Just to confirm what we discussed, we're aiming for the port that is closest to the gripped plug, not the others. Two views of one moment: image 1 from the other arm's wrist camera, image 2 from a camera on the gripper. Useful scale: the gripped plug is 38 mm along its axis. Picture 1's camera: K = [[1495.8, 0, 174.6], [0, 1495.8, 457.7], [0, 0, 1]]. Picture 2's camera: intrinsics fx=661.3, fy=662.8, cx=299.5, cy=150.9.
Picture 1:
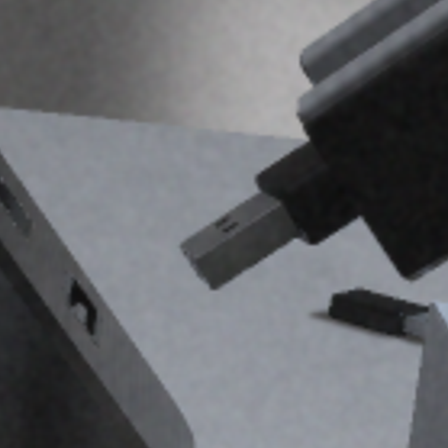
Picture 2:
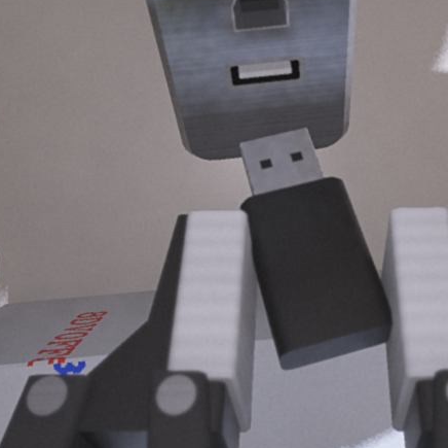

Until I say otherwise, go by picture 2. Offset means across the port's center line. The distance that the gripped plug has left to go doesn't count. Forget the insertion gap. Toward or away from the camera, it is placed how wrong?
Too far away from the camera

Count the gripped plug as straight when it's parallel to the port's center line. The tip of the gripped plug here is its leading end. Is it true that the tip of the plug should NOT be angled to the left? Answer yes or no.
yes

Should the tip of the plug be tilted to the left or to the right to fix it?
The tip should be tilted to the right.

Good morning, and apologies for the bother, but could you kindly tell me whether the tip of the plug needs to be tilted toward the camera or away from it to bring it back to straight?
Away
